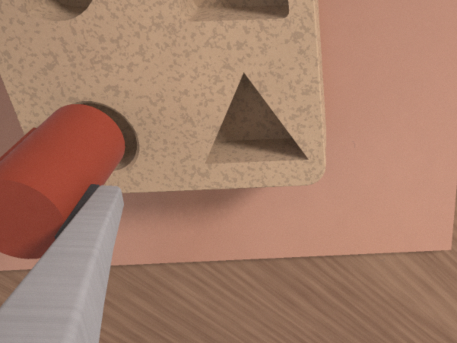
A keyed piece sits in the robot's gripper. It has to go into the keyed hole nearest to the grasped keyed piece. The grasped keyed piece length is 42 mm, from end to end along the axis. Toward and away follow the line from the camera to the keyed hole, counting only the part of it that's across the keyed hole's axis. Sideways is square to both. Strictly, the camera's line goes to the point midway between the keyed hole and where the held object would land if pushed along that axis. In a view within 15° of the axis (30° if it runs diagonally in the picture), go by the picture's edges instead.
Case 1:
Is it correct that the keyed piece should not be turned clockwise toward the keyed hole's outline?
Yes
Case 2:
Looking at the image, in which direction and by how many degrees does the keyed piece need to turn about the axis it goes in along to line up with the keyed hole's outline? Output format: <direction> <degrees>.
counterclockwise 6.1
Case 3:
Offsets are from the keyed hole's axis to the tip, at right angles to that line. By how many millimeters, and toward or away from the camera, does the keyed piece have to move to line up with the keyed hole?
4.4 mm away from the camera.
